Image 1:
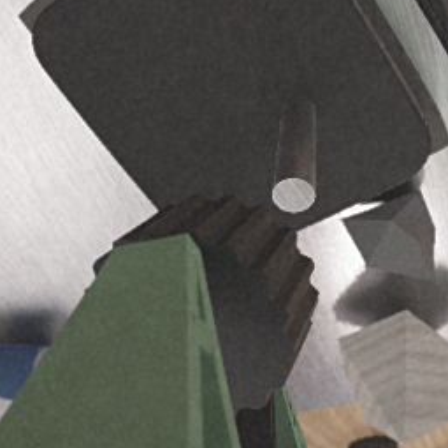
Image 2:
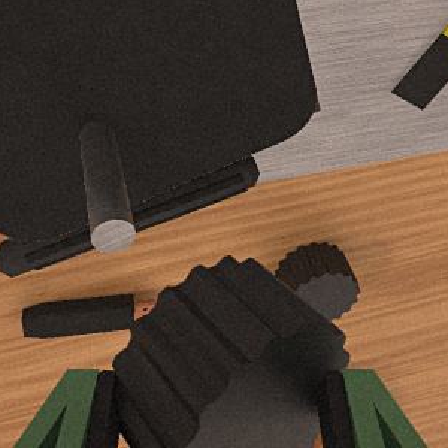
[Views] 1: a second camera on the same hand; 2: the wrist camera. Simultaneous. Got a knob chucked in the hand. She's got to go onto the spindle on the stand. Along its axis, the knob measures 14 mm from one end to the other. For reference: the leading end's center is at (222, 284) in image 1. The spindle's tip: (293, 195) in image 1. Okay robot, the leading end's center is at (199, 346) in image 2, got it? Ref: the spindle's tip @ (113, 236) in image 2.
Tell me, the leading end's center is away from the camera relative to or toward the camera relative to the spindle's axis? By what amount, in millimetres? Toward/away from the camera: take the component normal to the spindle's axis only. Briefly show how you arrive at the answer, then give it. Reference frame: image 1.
Image 1: leading end at (222, 284), spindle at (293, 195)
Image 2: leading end at (199, 346), spindle at (113, 236)
Let g be the gap along the axis, d the offset away from image 1's camera, and s the offset to the right in image 1
s ≈ -8.9 mm
In image 1 it looks 12.7 mm out along the axis: 0.6 g + 0.8 d + 0.06 s = 12.7
In image 2 it looks 15.7 mm out along the axis: 0.69 g - 0.28 d + 0.67 s = 15.7
Solving: g = 29.2 mm, d = -5.4 mm
Final answer: 5.4 mm toward
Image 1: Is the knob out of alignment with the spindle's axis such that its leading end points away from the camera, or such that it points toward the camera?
Away
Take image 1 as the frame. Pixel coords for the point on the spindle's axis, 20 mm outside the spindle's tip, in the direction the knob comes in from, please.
(287, 274)
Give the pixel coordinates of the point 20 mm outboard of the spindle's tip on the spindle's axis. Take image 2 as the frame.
(129, 334)
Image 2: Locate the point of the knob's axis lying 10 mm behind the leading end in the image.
(249, 403)
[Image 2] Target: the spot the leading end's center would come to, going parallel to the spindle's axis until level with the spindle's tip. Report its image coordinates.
(158, 199)
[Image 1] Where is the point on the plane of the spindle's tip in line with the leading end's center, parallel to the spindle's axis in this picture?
(246, 165)
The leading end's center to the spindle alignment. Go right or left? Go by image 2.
Left
